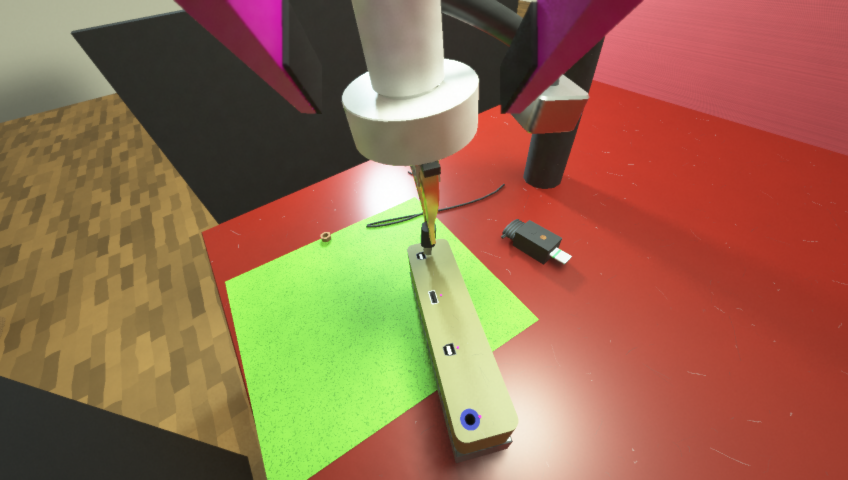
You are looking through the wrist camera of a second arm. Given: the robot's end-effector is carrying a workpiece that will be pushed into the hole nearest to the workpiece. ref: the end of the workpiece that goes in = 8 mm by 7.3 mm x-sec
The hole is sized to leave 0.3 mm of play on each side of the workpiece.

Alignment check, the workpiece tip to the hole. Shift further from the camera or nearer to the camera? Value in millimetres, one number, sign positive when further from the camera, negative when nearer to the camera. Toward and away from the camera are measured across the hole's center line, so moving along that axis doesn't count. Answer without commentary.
-1
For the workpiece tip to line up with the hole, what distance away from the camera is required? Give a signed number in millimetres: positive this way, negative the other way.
-1
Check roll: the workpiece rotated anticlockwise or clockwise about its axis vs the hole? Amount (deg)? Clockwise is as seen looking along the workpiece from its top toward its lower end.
Can't tell exactly from this view: probably between 34° clockwise and 3° anticlockwise. A closer look or another angle would help.
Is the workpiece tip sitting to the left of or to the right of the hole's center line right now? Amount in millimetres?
Right, 6 mm
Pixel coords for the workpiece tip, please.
[427, 252]
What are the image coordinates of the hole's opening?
[420, 255]
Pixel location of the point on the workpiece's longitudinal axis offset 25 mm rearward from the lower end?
[428, 232]
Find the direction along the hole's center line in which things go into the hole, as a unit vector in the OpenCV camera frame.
[0.08, 0.67, 0.74]
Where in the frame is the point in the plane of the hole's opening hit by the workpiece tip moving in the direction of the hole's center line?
[427, 254]
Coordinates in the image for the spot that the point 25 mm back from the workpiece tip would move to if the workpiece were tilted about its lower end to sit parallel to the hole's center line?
[425, 233]
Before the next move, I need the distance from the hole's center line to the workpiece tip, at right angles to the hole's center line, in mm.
6 mm
